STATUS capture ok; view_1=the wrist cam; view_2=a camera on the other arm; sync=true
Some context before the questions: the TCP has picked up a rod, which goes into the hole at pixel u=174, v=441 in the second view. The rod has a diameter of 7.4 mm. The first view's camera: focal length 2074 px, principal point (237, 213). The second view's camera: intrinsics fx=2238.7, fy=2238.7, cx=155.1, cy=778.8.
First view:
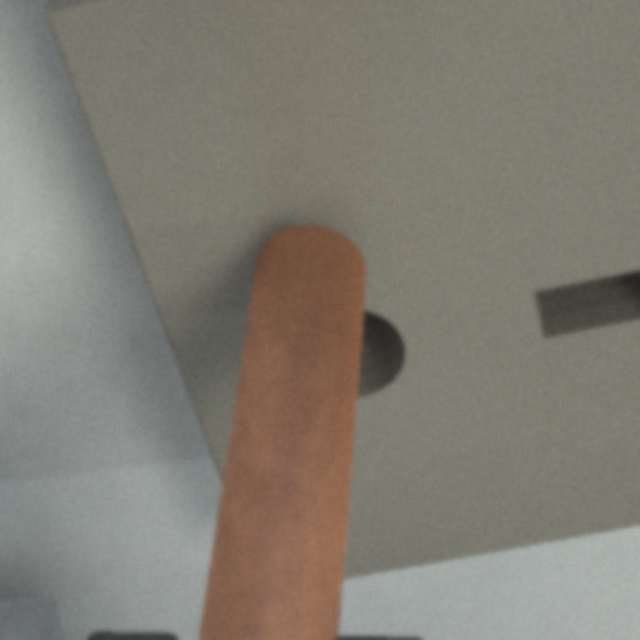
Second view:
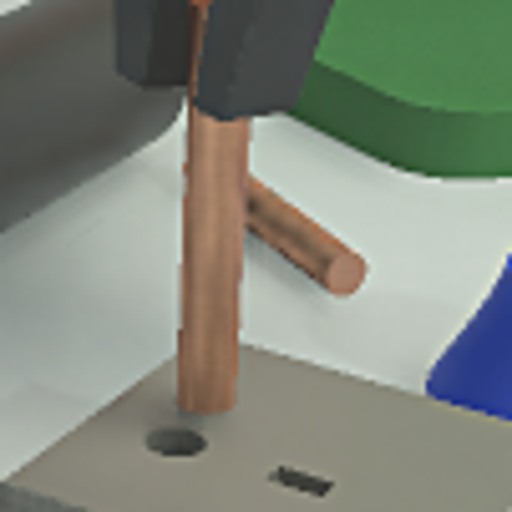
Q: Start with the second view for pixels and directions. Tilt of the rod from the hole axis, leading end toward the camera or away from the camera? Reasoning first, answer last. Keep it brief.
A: If it were straight, the rod would be seen about 64° from end-on
It's seen about 66° from end-on
Its rear end leans 66 - 64 = 2° away from the camera, so its leading end points toward the camera
So: toward
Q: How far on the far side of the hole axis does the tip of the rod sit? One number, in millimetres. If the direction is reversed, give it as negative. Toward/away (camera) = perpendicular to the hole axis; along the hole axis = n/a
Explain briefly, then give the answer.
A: The second view: leading end at (205, 401), hole at (174, 441)
The first view: leading end at (311, 271), hole at (349, 353)
Let g be the gap along the axis, d the offset away from the second view's camera, and s the offset to the right in the second view
s ≈ 3.4 mm
In the second view it looks 5.2 mm out along the axis: 0.89 g + 0.46 d = 5.2
In the first view it looks -5.5 mm out along the axis: 0.6 g - 0.61 d - 0.52 s = -5.5
Solving: g = 1.8 mm, d = 7.9 mm
So: 7.9
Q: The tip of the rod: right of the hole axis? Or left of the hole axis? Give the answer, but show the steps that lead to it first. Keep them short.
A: Leading end at (205, 401), hole at (174, 441)
Gap along the axis ≈ 1.8 mm
Pushed straight in, it lands at (204, 414)
Its miss has a component of 27.4 px right
Scale that way ≈ 8.1 px/mm
Offset = 27.4 / 8.1 = 3.4 mm
So: right
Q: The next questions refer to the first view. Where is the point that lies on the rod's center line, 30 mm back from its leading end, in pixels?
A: (275, 579)
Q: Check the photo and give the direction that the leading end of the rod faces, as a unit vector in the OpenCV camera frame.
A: [0.10, -0.54, 0.83]
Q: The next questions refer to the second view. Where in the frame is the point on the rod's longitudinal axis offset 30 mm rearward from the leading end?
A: (216, 164)
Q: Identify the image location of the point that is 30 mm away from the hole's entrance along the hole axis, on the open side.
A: (193, 206)
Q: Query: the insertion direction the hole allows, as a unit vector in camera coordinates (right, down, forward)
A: [-0.07, 0.81, 0.59]
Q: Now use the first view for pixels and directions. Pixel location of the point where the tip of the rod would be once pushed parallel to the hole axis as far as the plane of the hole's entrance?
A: (311, 256)
